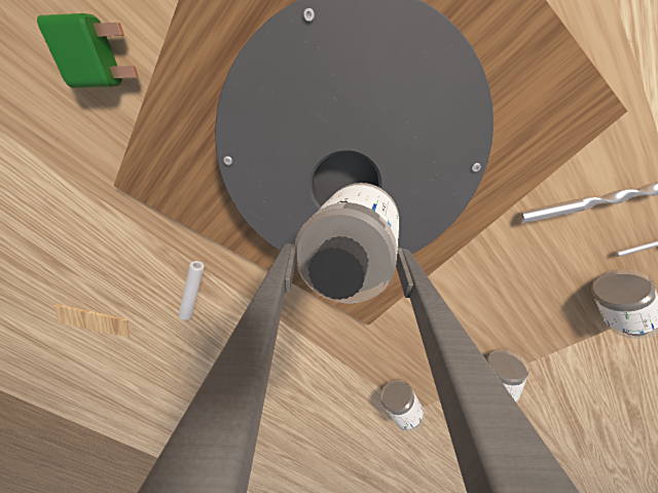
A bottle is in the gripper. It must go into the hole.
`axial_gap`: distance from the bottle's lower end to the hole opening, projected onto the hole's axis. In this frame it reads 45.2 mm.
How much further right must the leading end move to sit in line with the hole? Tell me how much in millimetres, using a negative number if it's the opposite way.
-8
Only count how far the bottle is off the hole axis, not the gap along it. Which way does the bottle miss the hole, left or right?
right
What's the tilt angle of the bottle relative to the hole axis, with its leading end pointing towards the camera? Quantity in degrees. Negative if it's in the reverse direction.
-13
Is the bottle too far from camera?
Yes
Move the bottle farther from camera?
No
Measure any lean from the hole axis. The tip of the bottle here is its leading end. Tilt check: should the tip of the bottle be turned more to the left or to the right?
left
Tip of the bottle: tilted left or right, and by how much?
Right by 11°
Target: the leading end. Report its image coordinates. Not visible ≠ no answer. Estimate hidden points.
(361, 219)
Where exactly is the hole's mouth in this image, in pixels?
(345, 187)
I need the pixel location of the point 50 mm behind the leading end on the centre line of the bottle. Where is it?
(345, 253)
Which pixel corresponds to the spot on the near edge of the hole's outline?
(340, 153)
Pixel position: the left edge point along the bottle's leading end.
(329, 221)
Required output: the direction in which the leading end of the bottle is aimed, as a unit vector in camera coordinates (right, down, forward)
[0.23, -0.37, 0.90]
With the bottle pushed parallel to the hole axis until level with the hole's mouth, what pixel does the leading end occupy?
(356, 188)
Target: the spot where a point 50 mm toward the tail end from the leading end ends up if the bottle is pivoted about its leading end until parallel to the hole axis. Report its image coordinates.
(370, 274)
